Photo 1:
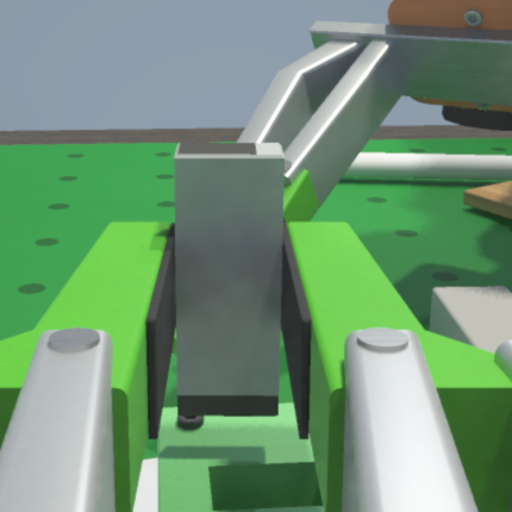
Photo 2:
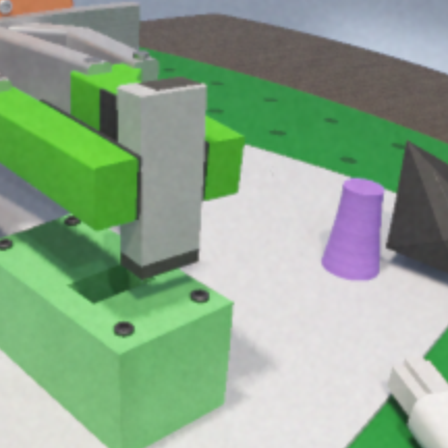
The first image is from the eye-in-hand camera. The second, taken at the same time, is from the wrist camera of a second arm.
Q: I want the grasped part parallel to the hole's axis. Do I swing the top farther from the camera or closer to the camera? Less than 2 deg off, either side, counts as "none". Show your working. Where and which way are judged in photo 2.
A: If it were straight, the grasped part would be seen about 61° from end-on
It's seen about 61° from end-on
Its top leans 61 - 61 = 0°
Answer: none

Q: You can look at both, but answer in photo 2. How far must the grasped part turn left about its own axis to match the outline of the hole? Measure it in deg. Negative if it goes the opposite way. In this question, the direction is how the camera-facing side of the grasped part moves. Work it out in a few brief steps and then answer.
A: Across its tip, its midline runs from (132,273) to (186,256)
Matched to the hole, that would run from (134,274) to (184,255)
So it's rolled about 5° left
Answer: -5

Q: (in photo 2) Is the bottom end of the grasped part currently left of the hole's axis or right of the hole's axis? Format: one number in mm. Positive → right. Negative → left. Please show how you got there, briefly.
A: Tip at (160,264), hole at (111,281)
Gap along the axis ≈ 7.4 mm
Pushed straight in, it lands at (159,293)
Its miss has a component of 48.3 px right
Scale that way ≈ 4.36 px/mm
Offset = 48.3 / 4.36 = 11.1 mm
Answer: +11.1

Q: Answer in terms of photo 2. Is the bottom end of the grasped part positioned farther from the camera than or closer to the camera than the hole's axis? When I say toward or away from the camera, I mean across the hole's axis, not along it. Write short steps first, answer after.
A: Photo 2: tip at (160,264), hole at (111,281)
Photo 1: tip at (227,404), hole at (271,484)
Let g be the gap along the axis, d the offset away from photo 2's camera, and s the offset to the right in photo 2
s ≈ 11.1 mm
In photo 2 it looks 3.6 mm out along the axis: 0.86 g + 0.51 d - 0.02 s = 3.6
In photo 1 it looks 11.7 mm out along the axis: 0.82 g - 0.49 d + 0.28 s = 11.7
Solving: g = 7.4 mm, d = -5.1 mm
Answer: closer
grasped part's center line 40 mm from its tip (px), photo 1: (229,155)
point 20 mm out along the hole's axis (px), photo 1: (274,361)
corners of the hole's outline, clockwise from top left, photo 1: (208,466), (324,461), (339,504), (212,510)
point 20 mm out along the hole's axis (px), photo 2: (109,203)
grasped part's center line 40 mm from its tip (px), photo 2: (162,89)
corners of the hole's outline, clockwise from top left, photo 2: (66,285), (127,261), (156,279), (93,304)
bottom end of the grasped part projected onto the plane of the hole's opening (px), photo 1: (227,445)
